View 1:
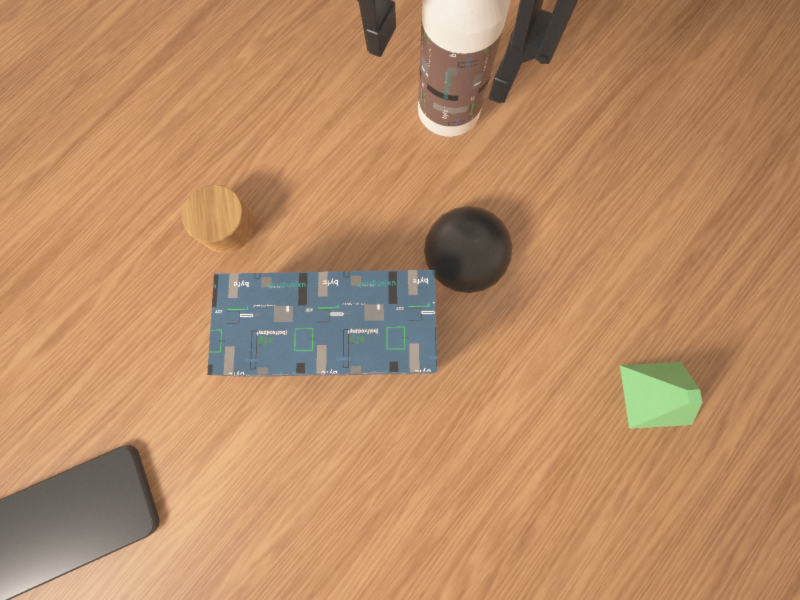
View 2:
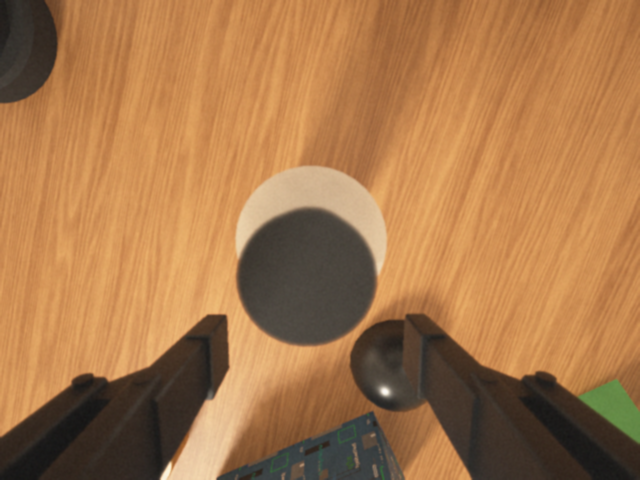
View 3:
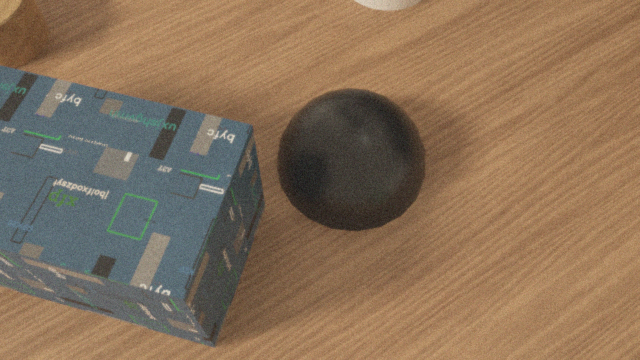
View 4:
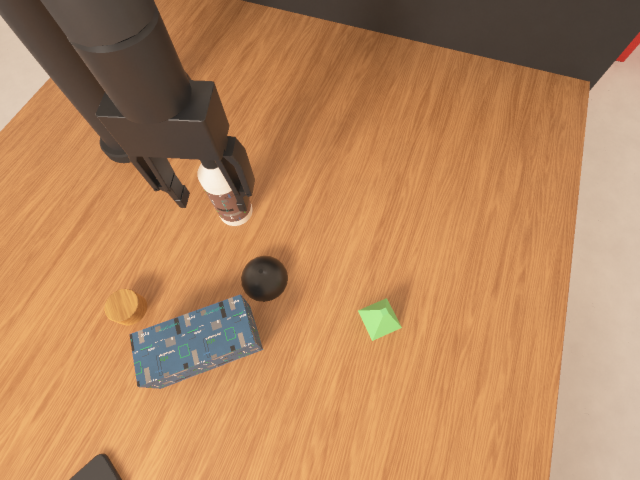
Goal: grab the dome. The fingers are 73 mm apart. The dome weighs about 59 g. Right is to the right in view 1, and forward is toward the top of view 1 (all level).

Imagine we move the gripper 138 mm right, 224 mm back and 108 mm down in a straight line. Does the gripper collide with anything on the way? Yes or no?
Yes
